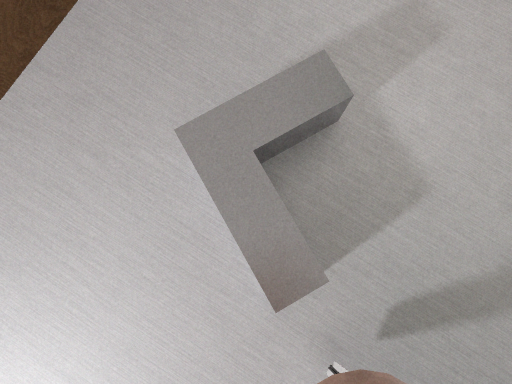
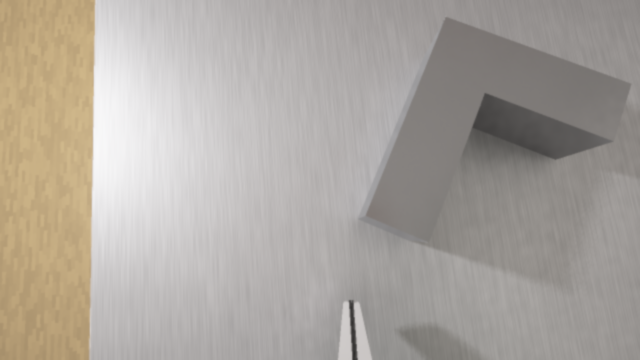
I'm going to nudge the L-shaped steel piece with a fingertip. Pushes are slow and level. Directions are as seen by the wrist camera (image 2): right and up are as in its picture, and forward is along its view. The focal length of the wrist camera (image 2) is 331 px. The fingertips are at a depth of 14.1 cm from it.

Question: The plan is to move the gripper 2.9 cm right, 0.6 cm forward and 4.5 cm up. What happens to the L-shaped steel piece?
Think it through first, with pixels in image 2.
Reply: The push goes from (350, 308) to (414, 202).
In image 2, it goes mostly up.
The center of mass is at (465, 124).
The push's line passes through the center of mass.
Pushing up, through the center of mass, slides it with almost no turn.
Answer: It slides along with almost no turn.
